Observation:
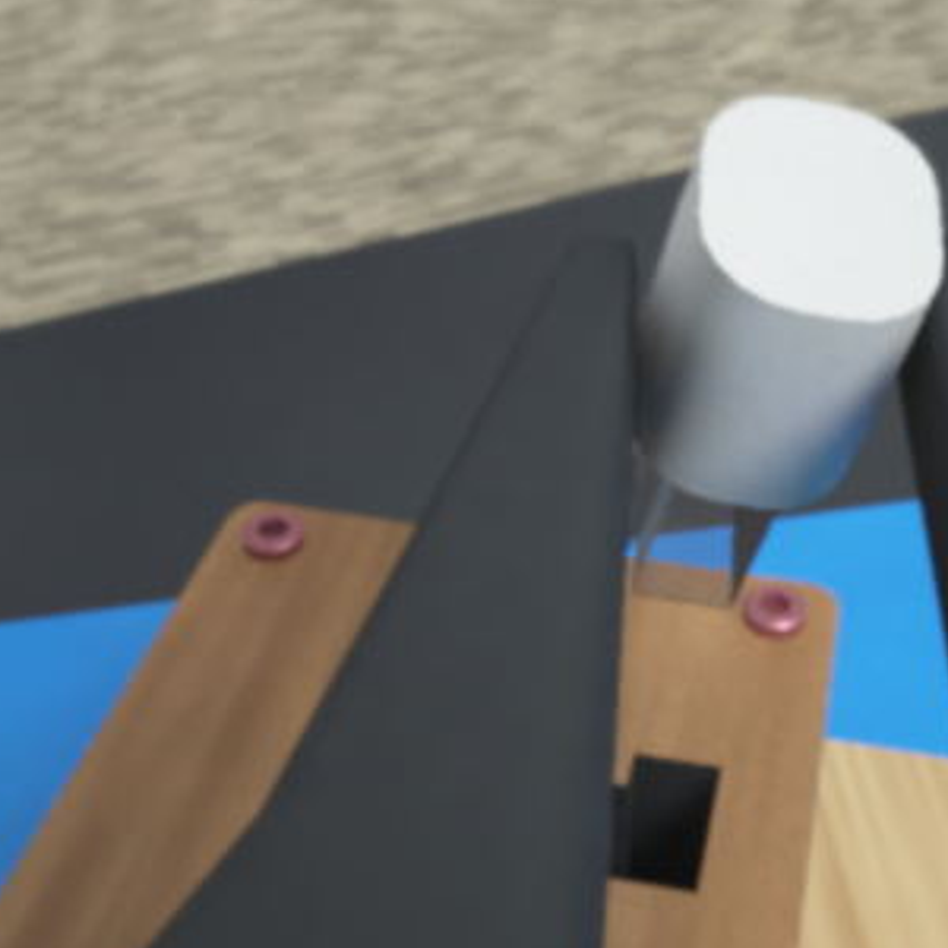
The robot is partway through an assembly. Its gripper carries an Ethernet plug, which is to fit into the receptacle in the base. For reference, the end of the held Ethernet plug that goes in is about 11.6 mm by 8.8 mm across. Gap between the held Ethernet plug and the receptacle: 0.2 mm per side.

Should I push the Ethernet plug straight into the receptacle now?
Not yet. Swing the Ethernet plug's upper end 11.0° left and 17.1° farther from the camera, pivoting on its tip. Twist it 9.7° clockwise, as seen from its upper end. Then slide it straight in.
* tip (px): (683, 527)
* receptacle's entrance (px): (664, 820)
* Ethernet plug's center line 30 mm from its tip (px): (805, 242)
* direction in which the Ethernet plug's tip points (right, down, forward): [-0.23, 0.66, 0.71]
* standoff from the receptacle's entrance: 29 mm
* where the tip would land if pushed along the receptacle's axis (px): (666, 821)
